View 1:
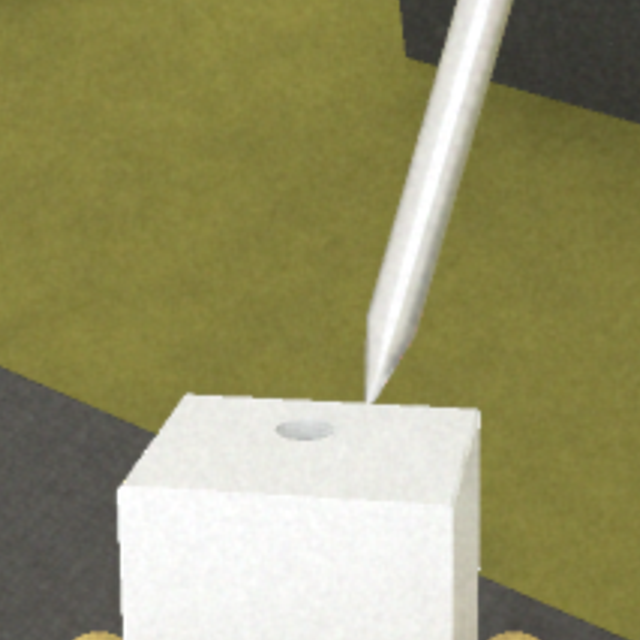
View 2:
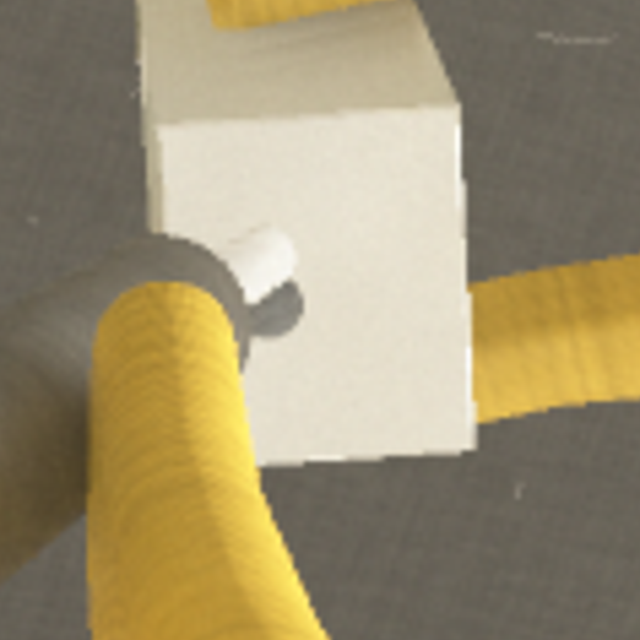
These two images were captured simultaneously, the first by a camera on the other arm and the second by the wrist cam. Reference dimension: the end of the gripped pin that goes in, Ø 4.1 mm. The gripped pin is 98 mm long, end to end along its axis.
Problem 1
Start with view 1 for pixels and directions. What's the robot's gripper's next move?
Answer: Tilt the gripped pin's back end 17° to the left and 12° nearer to the camera, pivoting on its tip. Move the gripped pin 5 mm to the left and 2 mm further from the camera. Then push it straight in.
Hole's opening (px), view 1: [305, 429]
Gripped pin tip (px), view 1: [369, 402]
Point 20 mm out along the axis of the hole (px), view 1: [302, 183]
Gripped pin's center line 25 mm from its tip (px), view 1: [458, 92]
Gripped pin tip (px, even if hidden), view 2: [280, 246]
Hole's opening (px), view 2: [268, 305]
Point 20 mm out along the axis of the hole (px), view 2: [294, 425]
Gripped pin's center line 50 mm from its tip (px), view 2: [117, 356]
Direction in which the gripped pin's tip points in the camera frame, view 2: [0.25, 0.07, 0.97]
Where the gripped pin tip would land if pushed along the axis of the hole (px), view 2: [276, 231]
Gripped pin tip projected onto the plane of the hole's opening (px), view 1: [369, 436]
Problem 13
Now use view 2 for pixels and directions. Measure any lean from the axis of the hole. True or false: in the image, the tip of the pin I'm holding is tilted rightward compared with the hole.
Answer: True
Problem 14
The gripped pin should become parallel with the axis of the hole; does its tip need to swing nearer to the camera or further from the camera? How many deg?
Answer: Nearer, 17°
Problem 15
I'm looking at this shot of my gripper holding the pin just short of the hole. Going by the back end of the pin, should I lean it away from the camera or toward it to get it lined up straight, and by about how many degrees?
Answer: Away from the camera, 17°
